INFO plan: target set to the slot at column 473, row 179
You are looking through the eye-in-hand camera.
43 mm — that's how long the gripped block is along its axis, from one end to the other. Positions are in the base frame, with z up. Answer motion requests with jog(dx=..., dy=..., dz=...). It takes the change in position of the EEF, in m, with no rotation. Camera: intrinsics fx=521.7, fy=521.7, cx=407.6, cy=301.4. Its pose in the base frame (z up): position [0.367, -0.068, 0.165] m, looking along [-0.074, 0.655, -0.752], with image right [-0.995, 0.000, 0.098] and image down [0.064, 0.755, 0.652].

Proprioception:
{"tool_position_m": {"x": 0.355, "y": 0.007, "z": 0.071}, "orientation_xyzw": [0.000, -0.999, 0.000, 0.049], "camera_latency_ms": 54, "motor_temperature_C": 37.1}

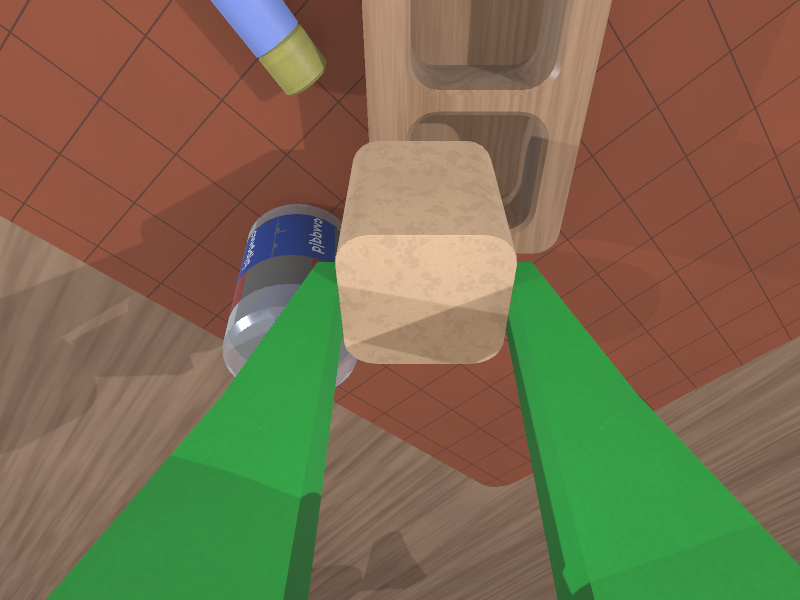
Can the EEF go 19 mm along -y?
jog(dx=0.000, dy=-0.019, dz=0.000)
